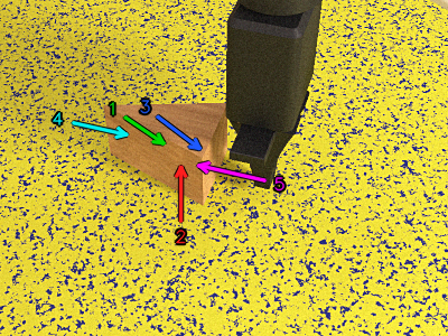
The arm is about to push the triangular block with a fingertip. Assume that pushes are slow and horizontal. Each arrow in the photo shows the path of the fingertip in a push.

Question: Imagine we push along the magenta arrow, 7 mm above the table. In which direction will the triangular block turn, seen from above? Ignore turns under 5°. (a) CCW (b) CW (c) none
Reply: c
